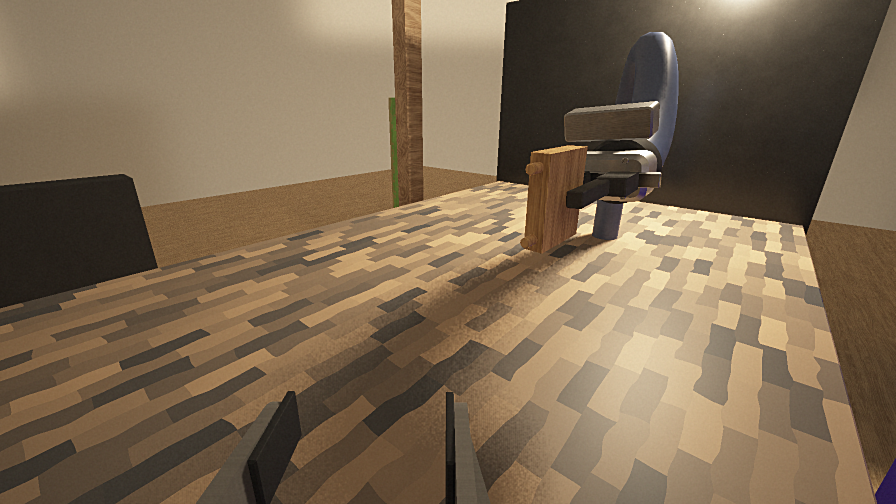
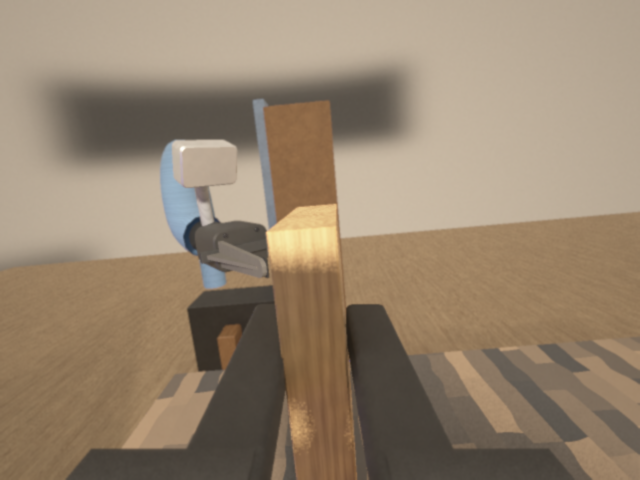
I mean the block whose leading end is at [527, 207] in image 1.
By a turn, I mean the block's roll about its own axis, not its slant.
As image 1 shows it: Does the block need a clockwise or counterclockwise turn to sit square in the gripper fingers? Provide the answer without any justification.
Counterclockwise

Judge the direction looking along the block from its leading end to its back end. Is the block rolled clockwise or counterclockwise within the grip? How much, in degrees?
5.2° clockwise

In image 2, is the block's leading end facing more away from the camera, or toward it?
Away

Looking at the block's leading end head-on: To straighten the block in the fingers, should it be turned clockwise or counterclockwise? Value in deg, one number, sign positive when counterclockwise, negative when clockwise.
5.2

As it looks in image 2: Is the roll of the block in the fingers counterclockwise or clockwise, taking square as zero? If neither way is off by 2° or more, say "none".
Counterclockwise
